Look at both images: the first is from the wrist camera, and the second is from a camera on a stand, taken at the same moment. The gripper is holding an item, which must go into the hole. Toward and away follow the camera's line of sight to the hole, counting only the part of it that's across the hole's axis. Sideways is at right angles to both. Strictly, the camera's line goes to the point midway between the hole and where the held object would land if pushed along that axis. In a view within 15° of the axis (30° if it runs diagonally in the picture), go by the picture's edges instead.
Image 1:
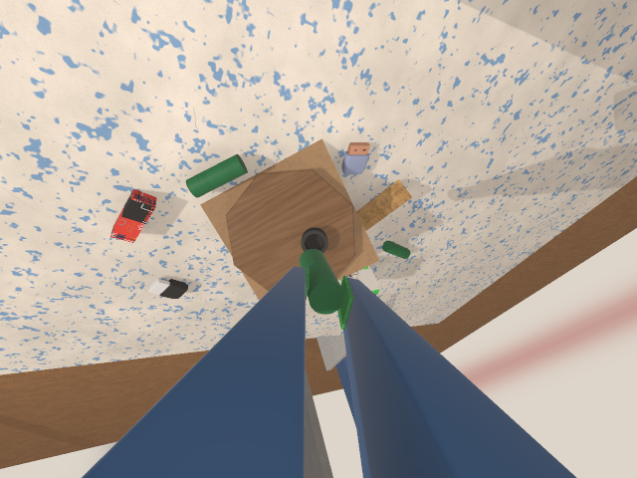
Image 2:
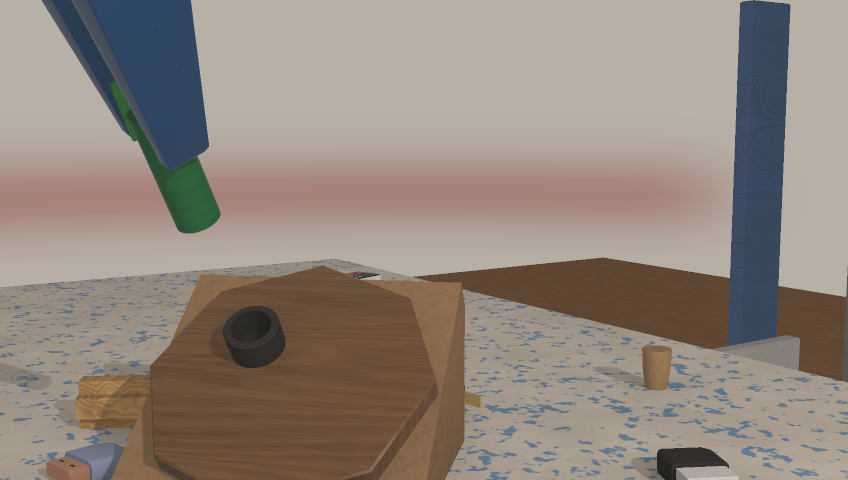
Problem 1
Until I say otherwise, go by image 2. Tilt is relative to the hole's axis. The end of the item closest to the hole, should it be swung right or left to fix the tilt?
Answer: It should be swung left.

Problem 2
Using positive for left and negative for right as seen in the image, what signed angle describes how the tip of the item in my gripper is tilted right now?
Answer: -2°

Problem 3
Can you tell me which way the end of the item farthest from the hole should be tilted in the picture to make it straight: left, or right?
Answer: Right

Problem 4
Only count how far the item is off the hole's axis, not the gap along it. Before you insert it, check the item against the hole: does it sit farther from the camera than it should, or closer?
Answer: Closer

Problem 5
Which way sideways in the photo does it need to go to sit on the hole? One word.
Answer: right

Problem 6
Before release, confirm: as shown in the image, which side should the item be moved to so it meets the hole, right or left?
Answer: Right

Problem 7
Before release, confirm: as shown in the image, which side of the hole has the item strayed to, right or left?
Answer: Left

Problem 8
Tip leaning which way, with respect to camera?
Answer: Toward the camera.

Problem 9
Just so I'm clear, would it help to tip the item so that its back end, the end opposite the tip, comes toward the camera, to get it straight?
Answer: Yes

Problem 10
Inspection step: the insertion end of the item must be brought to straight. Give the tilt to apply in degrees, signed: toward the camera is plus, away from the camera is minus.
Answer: -8°
